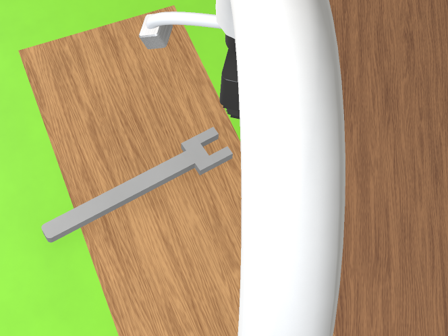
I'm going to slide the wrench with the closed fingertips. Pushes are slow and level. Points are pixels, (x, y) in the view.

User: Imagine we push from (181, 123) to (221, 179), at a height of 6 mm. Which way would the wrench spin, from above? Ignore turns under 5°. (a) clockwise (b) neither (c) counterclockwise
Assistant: a
